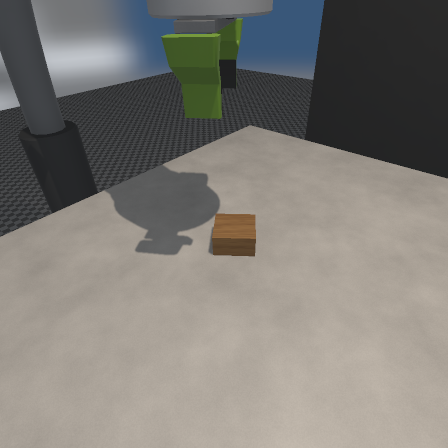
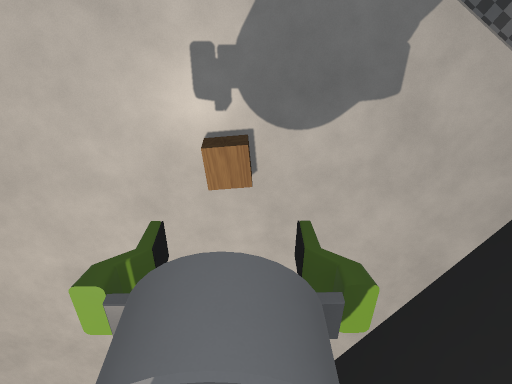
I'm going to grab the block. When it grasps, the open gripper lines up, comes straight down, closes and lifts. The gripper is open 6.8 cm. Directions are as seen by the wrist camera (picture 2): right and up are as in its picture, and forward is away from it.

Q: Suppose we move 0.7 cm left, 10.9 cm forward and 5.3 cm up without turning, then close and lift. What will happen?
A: It's held firmly, and lifts cleanly.

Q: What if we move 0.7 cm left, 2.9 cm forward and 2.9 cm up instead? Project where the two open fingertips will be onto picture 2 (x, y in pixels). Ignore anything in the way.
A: [167, 185] and [279, 184]

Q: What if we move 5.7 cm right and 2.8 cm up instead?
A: [275, 186] and [404, 186]

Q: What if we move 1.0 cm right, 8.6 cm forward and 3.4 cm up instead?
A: [208, 179] and [296, 179]

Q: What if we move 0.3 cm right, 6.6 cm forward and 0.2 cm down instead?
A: [194, 229] and [289, 228]
